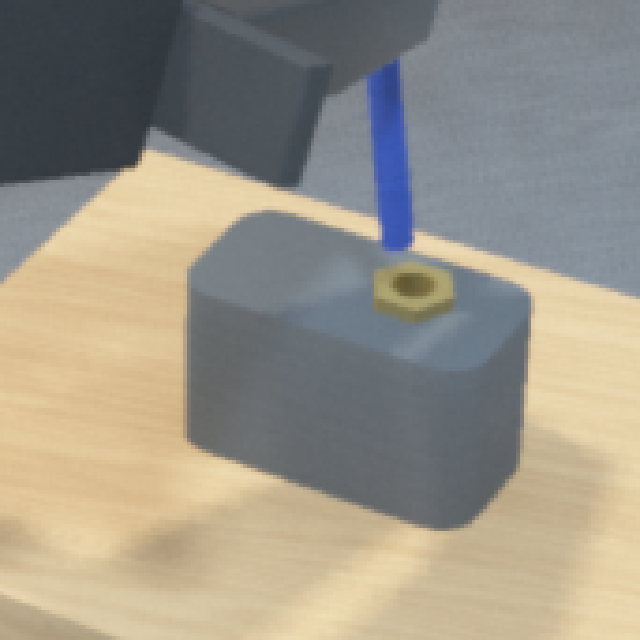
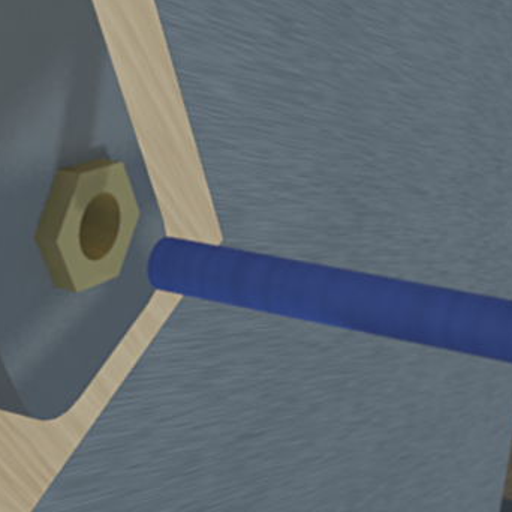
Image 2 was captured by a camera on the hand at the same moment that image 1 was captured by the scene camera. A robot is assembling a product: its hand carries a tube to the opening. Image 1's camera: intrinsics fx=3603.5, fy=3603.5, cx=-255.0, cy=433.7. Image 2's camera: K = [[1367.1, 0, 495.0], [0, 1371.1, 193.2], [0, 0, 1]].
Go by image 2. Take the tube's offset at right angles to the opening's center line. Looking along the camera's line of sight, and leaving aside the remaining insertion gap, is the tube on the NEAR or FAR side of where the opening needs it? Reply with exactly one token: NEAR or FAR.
NEAR
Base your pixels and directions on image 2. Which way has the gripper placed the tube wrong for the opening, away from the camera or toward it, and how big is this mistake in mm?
Toward the camera, 4.2 mm.
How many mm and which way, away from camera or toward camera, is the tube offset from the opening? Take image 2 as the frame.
4.2 mm toward the camera.
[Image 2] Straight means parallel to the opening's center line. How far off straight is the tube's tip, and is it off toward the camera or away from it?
7°, away from the camera
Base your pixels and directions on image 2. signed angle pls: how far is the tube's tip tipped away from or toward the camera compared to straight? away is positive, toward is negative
+7°
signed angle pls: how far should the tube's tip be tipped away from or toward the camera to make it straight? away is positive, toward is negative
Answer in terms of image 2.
-7°
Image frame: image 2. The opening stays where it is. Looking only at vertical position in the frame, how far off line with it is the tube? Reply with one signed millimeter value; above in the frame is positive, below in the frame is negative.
-2.6 mm
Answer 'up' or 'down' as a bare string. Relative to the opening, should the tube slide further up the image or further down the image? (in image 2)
up
